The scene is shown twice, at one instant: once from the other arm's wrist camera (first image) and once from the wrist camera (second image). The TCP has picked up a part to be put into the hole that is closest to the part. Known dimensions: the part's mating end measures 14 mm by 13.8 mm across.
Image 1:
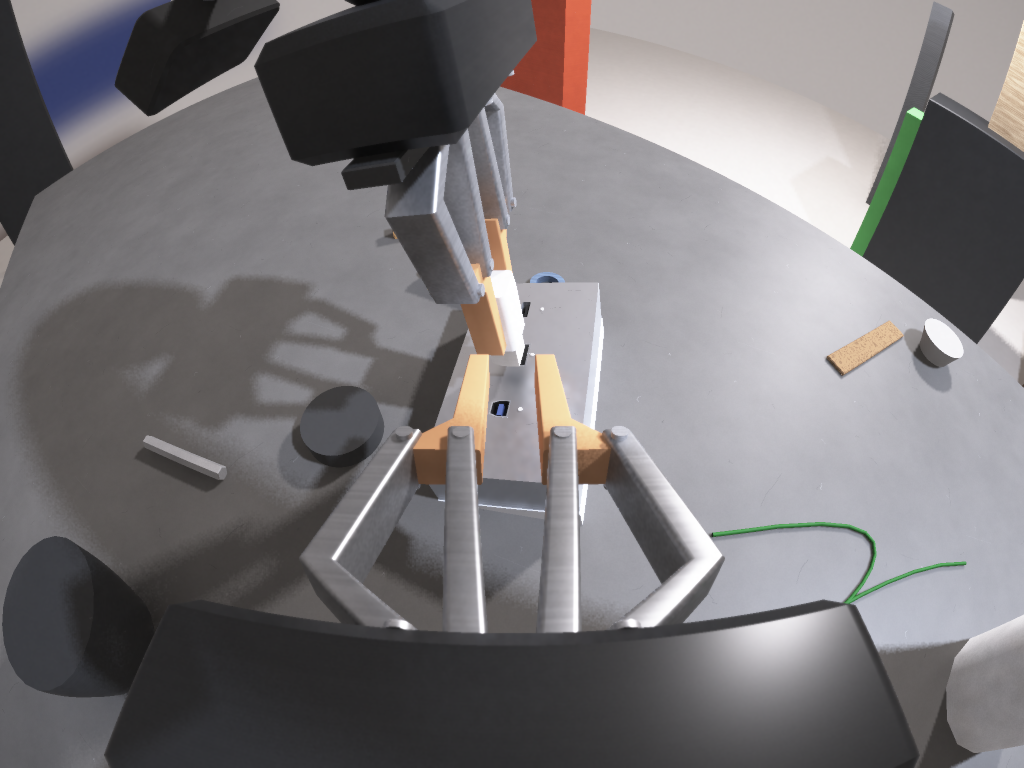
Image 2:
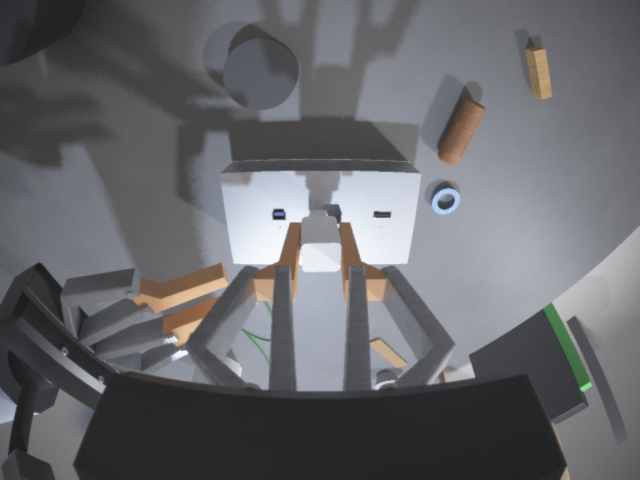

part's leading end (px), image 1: (508, 356)
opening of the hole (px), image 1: (513, 354)
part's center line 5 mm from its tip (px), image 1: (506, 349)
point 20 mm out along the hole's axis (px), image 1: (505, 326)
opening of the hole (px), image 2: (331, 214)
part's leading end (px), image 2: (318, 220)
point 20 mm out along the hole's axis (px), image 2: (332, 228)
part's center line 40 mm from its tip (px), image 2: (321, 253)
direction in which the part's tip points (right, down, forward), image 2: [-0.04, -0.49, 0.87]
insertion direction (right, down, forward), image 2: [0.00, -0.50, 0.87]
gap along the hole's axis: 7.8 mm
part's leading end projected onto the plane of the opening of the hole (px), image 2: (318, 215)
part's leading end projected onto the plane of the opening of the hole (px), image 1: (511, 366)

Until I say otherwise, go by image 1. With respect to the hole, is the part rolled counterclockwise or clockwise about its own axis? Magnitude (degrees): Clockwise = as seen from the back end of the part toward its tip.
0°

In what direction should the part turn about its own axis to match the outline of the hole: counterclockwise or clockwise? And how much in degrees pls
0°

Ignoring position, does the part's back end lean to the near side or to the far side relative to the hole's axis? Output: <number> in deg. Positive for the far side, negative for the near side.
2

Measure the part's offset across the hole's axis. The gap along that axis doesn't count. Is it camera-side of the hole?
Yes.

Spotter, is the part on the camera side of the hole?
Yes

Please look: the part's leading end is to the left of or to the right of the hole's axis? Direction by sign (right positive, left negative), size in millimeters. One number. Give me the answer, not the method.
-2.6

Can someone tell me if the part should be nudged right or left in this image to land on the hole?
It should be nudged right.
